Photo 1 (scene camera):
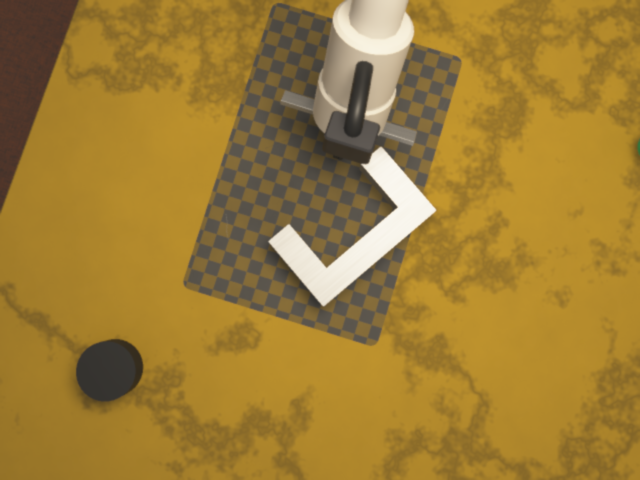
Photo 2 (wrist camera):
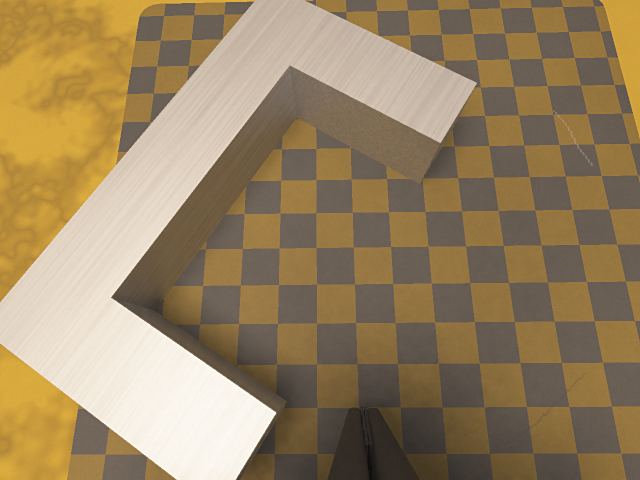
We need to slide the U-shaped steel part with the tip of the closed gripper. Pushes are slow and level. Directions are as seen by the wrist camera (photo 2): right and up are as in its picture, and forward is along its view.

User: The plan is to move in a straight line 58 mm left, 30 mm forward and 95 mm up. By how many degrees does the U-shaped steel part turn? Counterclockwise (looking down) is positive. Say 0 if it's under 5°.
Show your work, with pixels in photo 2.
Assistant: The push goes from (363, 426) to (196, 132).
In photo 2, it goes mostly up.
The center of mass is at (232, 198). Projected to the push's height, it's at (236, 205).
The push's line passes through the center of mass.
Pushing up, through the center of mass, slides it with almost no turn.
Answer: 0
